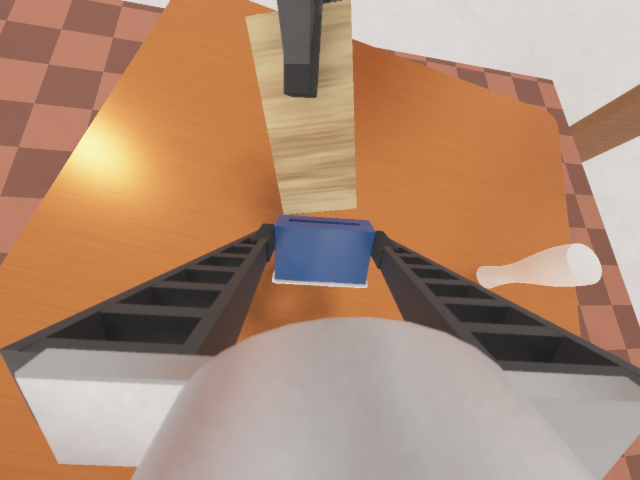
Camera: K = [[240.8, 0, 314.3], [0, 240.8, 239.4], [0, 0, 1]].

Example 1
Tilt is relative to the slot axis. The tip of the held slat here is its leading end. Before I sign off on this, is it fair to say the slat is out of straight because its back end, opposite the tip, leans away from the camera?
No
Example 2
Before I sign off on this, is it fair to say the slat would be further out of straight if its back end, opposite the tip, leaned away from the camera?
No
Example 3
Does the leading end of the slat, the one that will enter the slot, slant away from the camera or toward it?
away
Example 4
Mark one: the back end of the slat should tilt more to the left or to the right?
right
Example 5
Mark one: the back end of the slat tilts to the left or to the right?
left
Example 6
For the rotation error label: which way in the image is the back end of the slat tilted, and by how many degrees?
Left, 10°
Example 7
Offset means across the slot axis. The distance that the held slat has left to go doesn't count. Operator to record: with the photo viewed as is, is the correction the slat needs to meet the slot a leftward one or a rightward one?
Rightward
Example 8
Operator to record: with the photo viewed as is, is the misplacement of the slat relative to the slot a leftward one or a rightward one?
Leftward
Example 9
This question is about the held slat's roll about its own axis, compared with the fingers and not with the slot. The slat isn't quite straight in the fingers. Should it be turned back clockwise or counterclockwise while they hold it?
It should be turned back clockwise, 15 degrees.
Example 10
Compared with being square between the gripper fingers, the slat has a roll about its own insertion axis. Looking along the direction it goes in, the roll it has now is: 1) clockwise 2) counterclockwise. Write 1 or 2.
2
